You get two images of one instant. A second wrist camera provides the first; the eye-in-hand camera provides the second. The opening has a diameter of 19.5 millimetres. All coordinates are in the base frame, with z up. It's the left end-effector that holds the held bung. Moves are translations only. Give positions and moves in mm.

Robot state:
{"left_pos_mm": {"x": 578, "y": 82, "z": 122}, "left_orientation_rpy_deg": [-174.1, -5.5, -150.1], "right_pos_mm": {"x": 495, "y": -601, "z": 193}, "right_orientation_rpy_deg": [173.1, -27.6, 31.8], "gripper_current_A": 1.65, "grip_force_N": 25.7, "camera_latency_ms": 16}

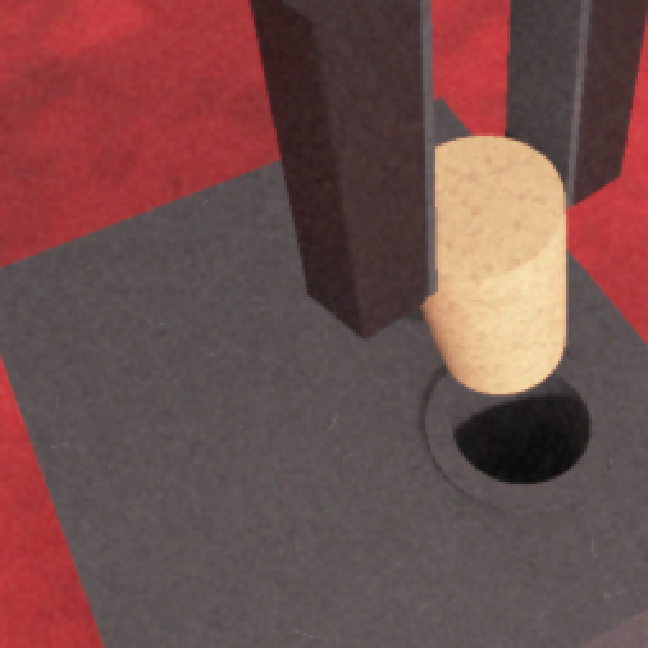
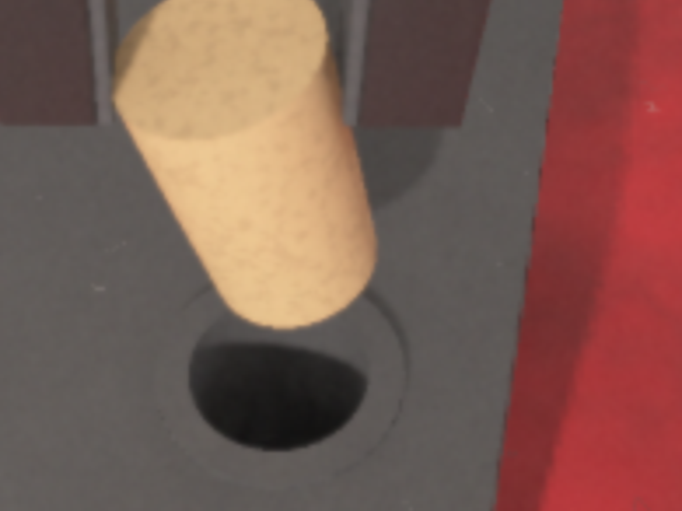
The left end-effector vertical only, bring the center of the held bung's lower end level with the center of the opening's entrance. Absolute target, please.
{"x": 578, "y": 82, "z": 111}
